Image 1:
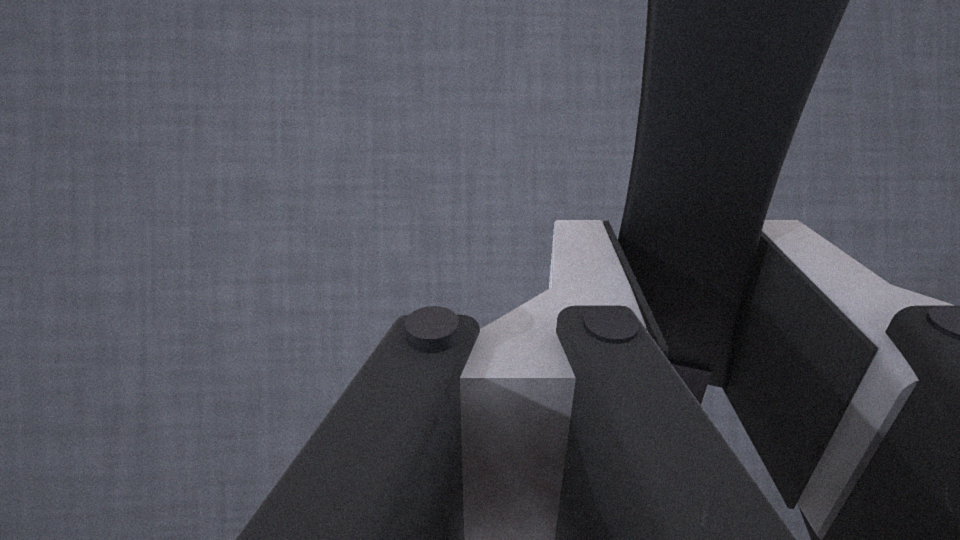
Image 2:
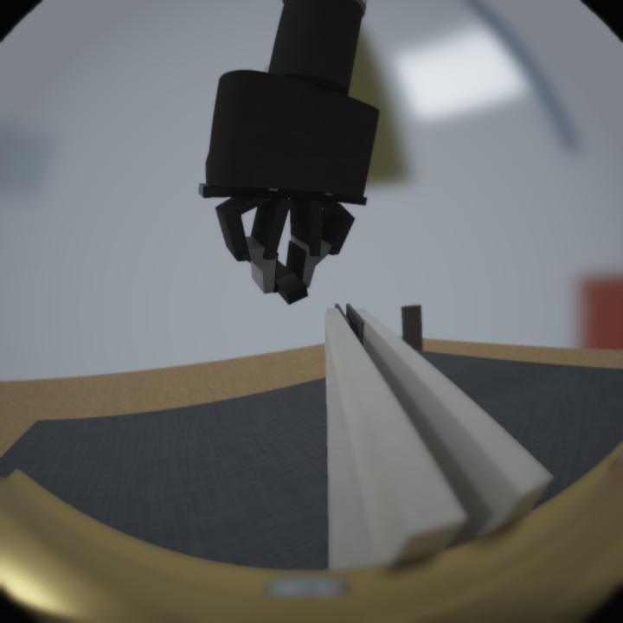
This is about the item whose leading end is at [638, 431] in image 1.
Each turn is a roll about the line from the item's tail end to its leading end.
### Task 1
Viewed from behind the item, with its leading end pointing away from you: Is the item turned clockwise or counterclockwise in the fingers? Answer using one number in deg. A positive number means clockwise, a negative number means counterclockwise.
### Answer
18.4

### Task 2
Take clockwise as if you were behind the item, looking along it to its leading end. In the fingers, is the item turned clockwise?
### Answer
Yes

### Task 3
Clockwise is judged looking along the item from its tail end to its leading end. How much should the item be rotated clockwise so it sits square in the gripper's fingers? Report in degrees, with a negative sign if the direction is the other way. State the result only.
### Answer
-18.4
